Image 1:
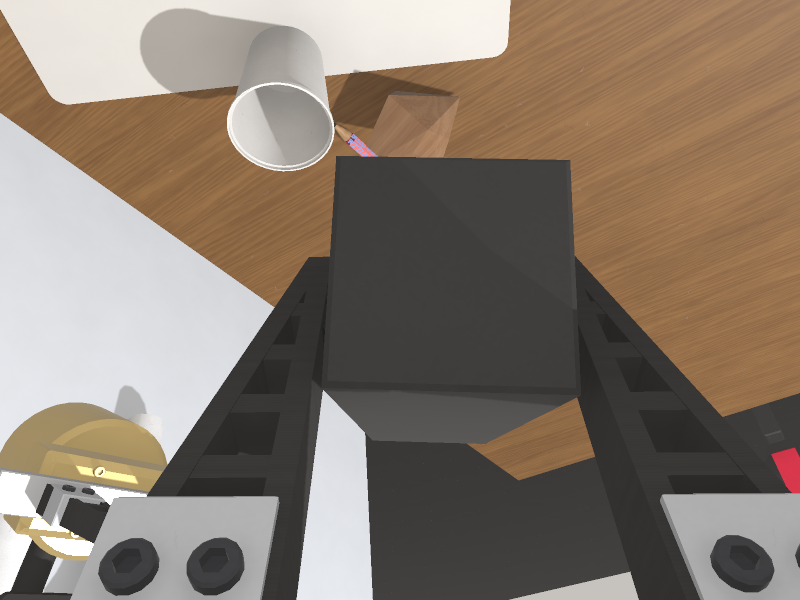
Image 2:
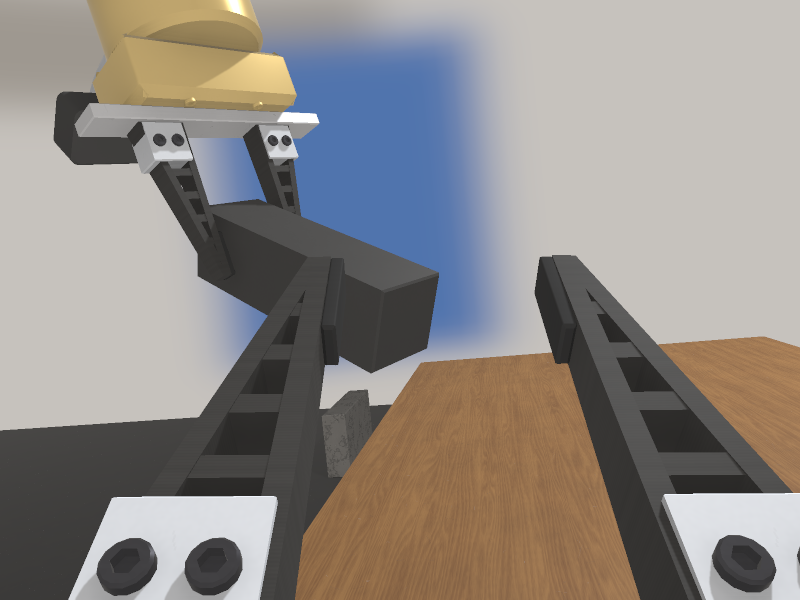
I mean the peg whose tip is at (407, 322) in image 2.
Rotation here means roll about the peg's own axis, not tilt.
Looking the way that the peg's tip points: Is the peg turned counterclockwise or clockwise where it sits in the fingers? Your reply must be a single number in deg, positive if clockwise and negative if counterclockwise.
2
